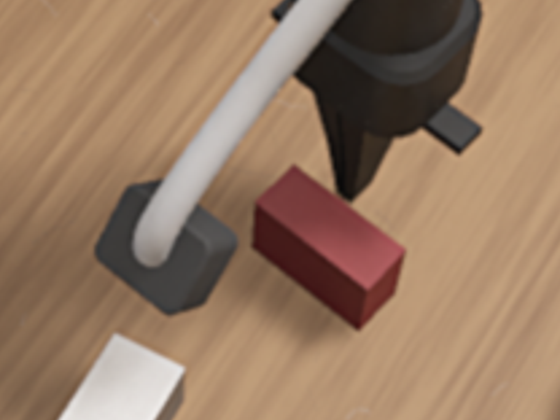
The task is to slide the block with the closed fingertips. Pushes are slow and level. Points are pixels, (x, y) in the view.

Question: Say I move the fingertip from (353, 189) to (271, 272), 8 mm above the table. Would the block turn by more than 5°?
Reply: Yes
